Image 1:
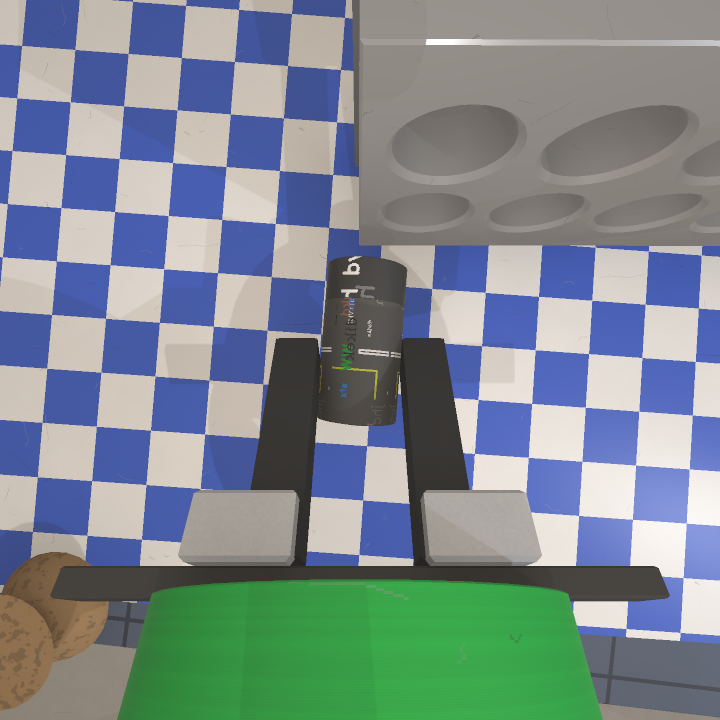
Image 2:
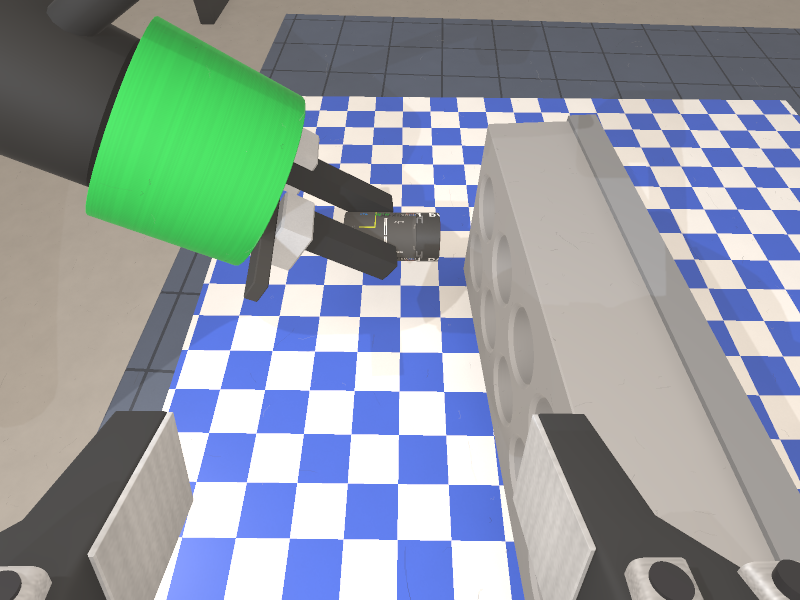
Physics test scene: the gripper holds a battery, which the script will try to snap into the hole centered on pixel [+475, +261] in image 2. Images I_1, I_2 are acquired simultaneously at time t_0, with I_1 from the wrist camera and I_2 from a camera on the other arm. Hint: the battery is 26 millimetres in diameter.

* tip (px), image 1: (367, 267)
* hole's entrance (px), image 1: (424, 215)
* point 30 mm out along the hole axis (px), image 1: (425, 306)
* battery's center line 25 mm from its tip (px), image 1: (361, 343)
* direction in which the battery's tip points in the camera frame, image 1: [0.08, -1.00, 0.02]
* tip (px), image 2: (438, 237)
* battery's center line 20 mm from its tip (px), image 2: (401, 236)
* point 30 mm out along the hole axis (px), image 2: (417, 264)
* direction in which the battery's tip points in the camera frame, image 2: [1.00, 0.01, -0.01]
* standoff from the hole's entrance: 17 mm
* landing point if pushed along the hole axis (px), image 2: (470, 235)
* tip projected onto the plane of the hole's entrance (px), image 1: (367, 215)
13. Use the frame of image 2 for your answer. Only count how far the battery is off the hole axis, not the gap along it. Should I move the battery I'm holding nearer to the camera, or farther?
I should move it nearer.
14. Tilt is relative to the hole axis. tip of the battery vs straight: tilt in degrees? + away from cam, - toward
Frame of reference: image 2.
-3°
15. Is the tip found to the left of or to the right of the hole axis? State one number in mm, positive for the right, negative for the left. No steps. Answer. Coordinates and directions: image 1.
-19
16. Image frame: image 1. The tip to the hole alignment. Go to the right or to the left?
right
